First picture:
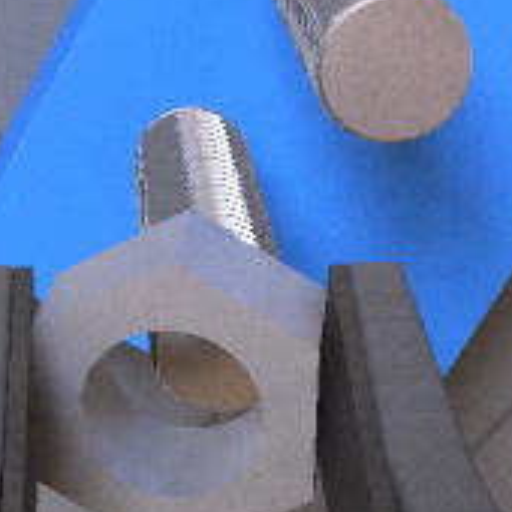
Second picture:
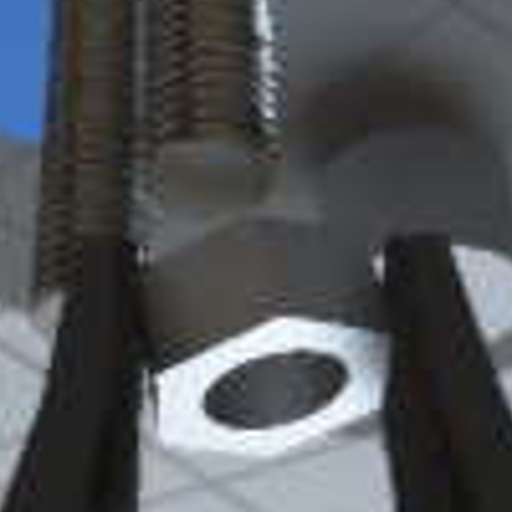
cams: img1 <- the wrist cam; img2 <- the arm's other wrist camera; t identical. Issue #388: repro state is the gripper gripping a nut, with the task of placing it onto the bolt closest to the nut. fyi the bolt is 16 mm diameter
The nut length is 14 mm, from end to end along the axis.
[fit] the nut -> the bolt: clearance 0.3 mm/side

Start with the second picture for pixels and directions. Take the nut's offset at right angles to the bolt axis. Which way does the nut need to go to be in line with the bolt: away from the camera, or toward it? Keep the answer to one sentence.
It needs to go toward the camera.

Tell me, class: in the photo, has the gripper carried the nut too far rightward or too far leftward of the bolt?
It has carried it too far rightward.

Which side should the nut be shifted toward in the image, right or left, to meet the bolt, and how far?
Left, 4.2 mm

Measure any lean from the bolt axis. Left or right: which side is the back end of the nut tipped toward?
Right

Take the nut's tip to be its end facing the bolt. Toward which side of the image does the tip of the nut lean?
Left

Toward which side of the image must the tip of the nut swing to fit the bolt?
Right
